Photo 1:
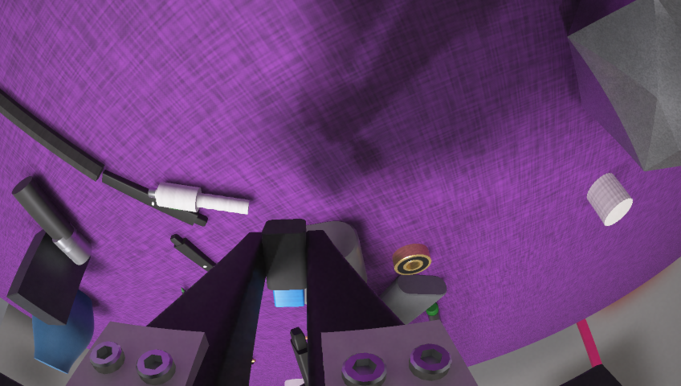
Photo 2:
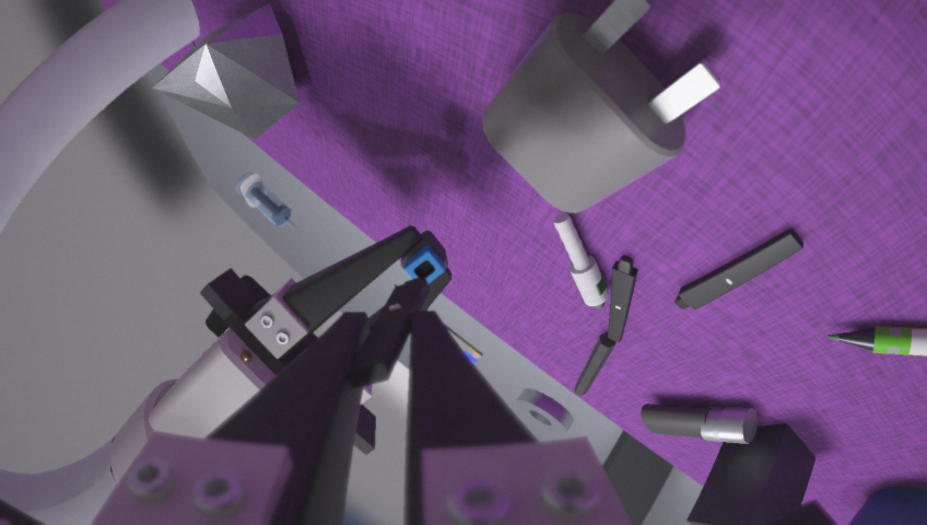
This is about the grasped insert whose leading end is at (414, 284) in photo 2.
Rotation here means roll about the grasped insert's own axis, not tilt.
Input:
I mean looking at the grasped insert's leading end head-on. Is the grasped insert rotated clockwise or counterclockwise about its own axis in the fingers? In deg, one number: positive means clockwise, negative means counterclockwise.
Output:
18
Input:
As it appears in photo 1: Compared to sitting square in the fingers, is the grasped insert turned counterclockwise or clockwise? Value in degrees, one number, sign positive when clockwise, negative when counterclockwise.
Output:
18
